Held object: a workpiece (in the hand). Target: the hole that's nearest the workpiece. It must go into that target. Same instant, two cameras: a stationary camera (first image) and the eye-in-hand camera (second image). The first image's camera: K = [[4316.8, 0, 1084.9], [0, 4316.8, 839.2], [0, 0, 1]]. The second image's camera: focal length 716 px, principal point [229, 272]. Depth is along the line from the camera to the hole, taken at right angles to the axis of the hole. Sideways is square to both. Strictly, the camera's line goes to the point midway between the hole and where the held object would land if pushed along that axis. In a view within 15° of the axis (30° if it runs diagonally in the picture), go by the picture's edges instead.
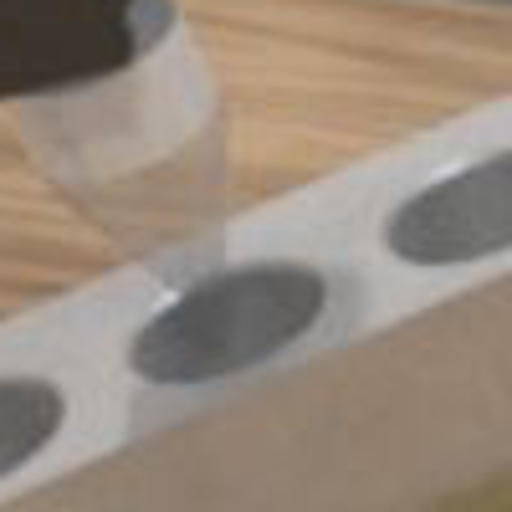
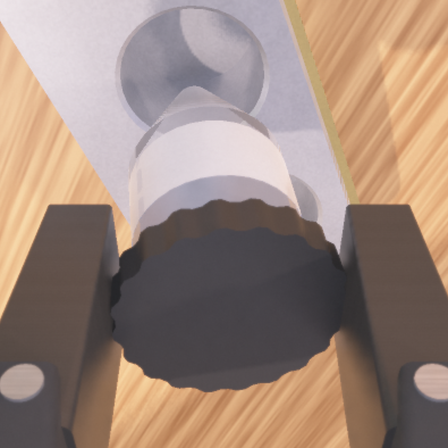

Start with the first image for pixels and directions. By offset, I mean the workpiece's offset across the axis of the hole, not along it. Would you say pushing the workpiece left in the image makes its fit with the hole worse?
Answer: Yes
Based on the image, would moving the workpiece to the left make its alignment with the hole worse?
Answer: Yes
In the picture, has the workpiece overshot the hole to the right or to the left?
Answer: It has overshot to the left.
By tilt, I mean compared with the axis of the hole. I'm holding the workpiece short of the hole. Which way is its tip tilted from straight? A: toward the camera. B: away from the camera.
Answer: B
